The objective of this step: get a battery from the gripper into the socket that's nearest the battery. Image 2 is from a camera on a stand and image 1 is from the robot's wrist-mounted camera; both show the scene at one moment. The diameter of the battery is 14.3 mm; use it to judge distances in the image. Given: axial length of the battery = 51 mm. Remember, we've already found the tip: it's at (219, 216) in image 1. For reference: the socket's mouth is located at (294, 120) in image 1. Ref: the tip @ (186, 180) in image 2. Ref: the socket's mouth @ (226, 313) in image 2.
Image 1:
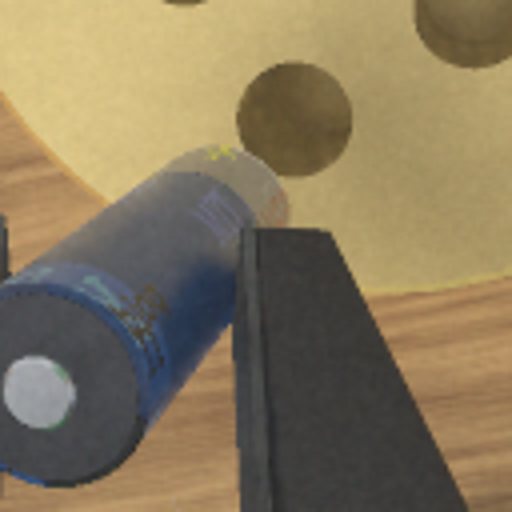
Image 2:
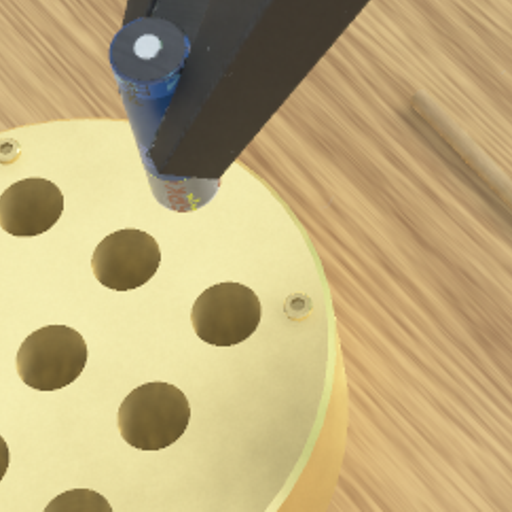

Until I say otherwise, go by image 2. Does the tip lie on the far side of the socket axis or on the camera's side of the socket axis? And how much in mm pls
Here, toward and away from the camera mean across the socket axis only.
0 mm

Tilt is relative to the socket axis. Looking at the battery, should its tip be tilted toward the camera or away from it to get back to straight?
toward

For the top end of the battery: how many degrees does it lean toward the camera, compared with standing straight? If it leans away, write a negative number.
+3°

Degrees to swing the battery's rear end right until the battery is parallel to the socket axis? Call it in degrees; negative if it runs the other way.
0

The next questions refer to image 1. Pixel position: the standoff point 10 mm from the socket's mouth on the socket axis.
(284, 133)

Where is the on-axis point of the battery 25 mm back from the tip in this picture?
(149, 285)

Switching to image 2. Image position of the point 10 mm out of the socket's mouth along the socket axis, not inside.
(220, 293)

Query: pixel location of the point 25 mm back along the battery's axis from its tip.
(168, 119)

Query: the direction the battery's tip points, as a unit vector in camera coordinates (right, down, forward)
[0.00, 0.54, 0.84]

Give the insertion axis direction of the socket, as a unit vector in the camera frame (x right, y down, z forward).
[0.03, 0.58, 0.81]

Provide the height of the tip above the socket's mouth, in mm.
59

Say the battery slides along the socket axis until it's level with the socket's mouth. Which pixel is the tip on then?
(225, 313)

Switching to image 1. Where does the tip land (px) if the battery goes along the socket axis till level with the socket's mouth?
(296, 119)
